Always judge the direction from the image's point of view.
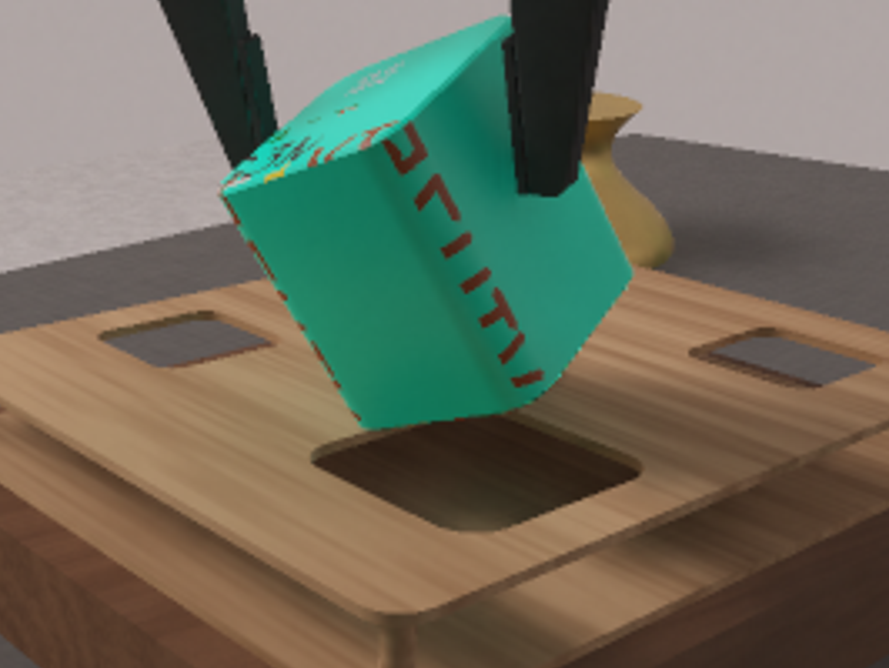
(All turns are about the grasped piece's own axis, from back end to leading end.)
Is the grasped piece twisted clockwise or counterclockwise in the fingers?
clockwise
